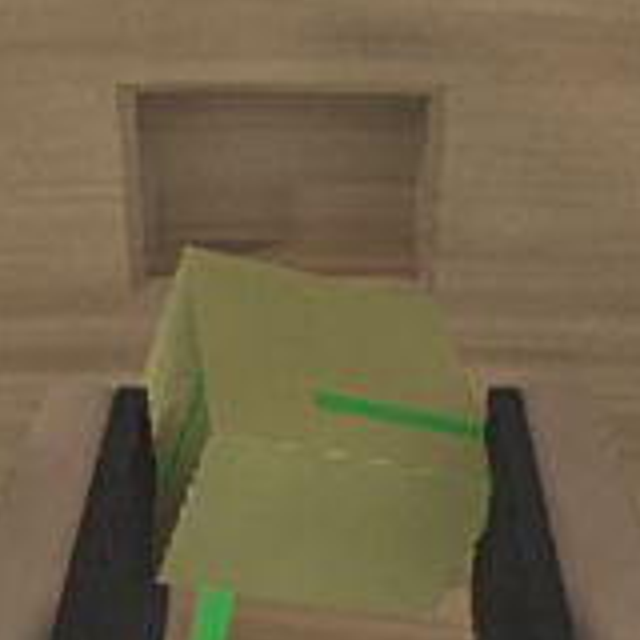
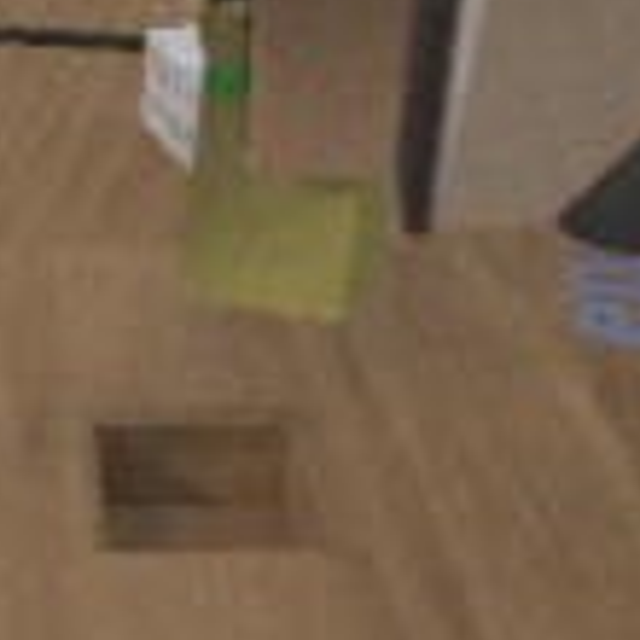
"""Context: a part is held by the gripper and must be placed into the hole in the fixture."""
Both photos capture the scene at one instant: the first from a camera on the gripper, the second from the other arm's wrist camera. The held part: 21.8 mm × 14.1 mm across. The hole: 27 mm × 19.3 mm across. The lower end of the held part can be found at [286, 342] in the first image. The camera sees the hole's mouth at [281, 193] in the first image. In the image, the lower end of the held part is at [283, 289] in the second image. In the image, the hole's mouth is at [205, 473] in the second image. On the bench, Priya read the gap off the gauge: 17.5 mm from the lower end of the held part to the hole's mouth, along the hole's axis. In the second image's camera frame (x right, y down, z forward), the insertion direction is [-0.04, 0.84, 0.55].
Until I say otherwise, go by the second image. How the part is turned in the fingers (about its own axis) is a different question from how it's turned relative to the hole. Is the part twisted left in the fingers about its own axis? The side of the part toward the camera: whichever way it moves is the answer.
Yes
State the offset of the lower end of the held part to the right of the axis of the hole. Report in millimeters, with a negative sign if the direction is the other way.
6.1
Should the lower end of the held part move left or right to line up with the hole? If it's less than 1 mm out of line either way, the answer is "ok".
Left
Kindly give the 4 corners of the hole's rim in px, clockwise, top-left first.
[93, 411], [290, 410], [330, 541], [109, 544]
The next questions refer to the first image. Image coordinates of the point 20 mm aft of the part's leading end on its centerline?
[323, 502]
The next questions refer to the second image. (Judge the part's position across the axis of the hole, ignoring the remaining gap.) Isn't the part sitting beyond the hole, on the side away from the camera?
Yes
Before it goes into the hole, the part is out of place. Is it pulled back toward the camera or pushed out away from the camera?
Pushed out
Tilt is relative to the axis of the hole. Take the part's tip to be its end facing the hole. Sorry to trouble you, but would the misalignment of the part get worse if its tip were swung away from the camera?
No
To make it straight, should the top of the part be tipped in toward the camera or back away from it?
It should be tipped 10 degrees in toward the camera.
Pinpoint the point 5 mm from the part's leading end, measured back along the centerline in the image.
[290, 232]
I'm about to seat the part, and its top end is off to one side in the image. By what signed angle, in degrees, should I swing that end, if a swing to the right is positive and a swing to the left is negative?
-4°
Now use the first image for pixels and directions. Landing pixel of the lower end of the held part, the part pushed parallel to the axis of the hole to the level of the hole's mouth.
[292, 253]
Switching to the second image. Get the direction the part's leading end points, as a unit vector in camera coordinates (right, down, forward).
[-0.12, 0.91, 0.39]
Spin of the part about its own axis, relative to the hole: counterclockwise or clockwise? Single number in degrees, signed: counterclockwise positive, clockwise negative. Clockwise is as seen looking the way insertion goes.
-19
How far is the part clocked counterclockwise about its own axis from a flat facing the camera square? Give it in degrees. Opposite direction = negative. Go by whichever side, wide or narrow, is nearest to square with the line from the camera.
-10
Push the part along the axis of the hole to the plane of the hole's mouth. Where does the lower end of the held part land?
[272, 467]
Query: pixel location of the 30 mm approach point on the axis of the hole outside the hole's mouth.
[218, 152]
